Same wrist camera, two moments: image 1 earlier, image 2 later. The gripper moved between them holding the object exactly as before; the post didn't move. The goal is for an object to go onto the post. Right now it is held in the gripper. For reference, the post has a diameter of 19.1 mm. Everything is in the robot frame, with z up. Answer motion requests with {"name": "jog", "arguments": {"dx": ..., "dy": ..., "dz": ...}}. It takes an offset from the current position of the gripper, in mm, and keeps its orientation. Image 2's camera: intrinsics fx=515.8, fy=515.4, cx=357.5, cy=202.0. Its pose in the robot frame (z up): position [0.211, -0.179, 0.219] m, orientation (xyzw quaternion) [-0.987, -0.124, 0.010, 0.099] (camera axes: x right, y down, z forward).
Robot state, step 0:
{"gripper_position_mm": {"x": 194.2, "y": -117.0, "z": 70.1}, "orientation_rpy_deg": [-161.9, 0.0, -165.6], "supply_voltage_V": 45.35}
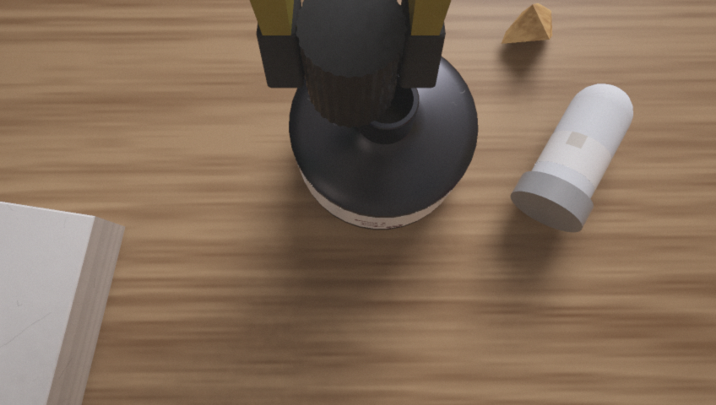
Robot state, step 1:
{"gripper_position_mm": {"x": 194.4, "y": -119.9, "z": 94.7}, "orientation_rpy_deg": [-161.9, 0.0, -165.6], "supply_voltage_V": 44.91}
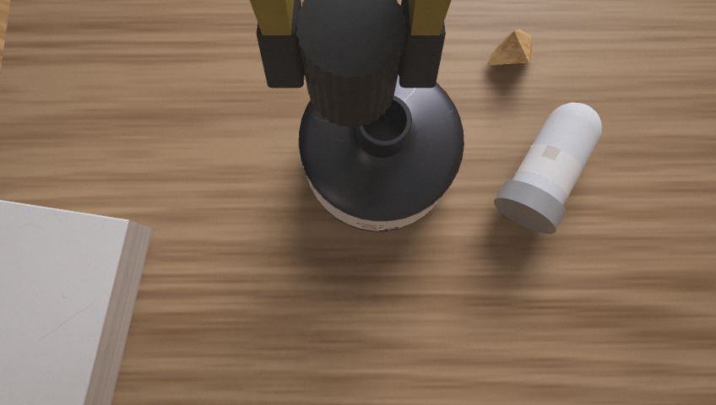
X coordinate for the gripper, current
194.4
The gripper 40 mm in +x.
{"name": "jog", "arguments": {"dx": 40.0, "dy": 0.0, "dz": 0.0}}
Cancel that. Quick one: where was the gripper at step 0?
{"x": 194.2, "y": -117.0, "z": 70.1}
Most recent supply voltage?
44.91 V
